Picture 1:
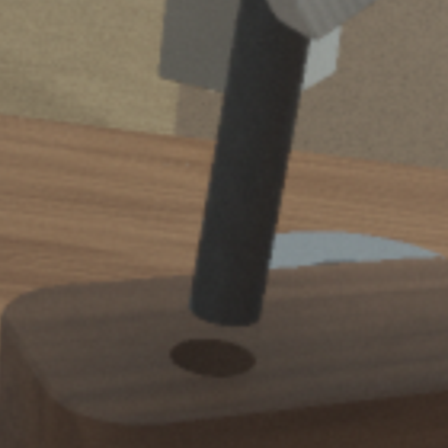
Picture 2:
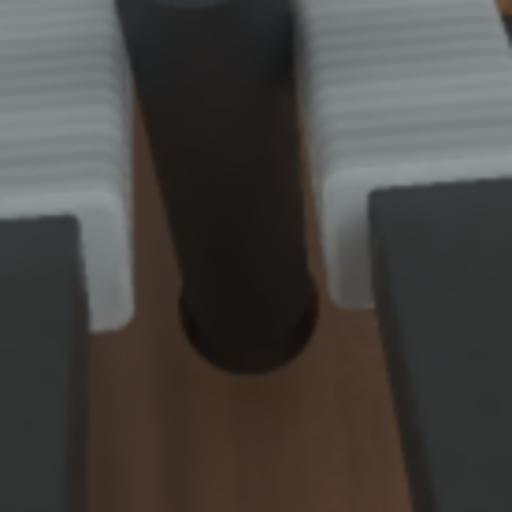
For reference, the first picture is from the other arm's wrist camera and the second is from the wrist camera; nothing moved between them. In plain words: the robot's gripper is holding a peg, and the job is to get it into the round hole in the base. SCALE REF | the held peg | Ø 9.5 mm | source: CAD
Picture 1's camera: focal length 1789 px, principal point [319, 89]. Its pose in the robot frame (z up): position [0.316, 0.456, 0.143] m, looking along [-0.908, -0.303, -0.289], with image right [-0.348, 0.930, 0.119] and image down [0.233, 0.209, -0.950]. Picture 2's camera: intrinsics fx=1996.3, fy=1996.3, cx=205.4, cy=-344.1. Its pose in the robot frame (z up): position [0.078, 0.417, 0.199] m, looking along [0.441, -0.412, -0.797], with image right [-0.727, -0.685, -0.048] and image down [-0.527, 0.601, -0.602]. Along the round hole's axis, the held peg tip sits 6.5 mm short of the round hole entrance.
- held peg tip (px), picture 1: [224, 310]
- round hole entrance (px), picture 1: [212, 357]
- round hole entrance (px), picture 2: [248, 304]
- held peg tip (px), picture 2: [247, 286]
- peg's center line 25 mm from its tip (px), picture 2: [230, 175]
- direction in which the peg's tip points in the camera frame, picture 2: [0.06, 0.56, 0.83]
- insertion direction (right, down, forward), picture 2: [0.05, 0.60, 0.80]
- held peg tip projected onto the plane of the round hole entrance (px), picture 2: [249, 315]
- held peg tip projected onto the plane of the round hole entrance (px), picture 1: [219, 356]
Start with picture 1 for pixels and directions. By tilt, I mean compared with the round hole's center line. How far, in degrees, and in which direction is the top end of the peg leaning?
3° to the right
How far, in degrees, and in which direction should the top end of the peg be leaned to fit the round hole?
3° to the left
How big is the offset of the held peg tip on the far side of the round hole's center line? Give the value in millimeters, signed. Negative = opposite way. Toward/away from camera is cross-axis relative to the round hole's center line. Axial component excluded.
0.4
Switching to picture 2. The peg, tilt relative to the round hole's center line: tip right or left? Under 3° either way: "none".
none
